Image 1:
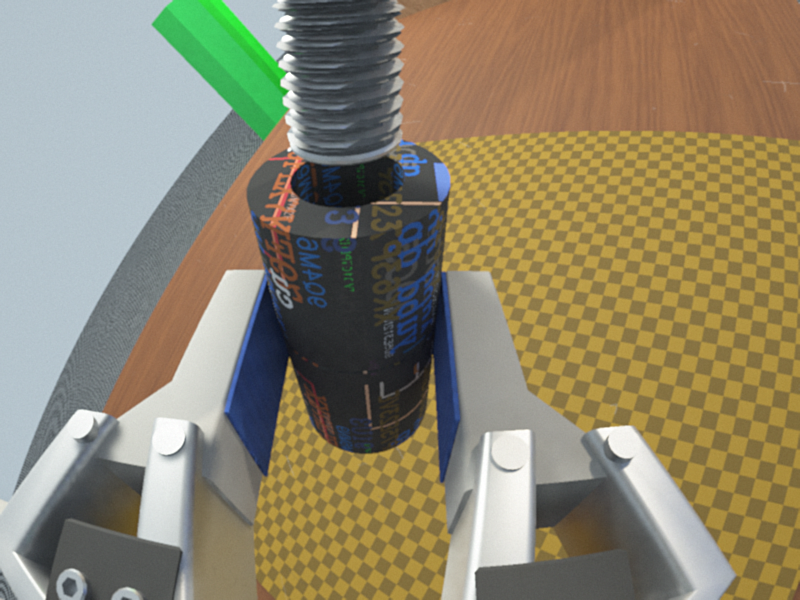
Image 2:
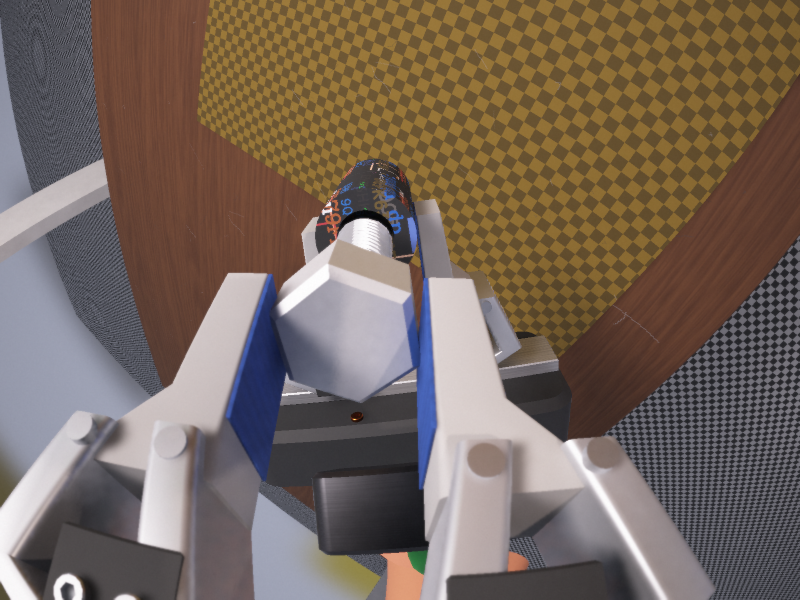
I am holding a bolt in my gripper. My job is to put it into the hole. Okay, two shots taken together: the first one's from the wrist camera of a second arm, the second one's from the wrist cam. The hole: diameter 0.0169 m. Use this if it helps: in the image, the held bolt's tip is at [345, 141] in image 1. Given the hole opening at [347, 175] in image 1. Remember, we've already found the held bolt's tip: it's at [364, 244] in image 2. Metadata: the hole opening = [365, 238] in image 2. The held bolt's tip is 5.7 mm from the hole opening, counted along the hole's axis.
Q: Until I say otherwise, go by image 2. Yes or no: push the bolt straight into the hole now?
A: Yes. It's lined up and straight, so slide it straight in.
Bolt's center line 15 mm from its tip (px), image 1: [340, 36]
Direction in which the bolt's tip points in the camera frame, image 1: [-0.01, 0.69, 0.72]
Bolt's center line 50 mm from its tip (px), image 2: [346, 337]
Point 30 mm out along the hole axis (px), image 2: [357, 279]
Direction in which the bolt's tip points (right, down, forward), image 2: [-0.01, -0.44, 0.90]
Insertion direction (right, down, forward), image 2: [-0.01, -0.44, 0.90]
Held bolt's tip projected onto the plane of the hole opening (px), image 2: [365, 238]
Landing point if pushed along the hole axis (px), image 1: [348, 175]
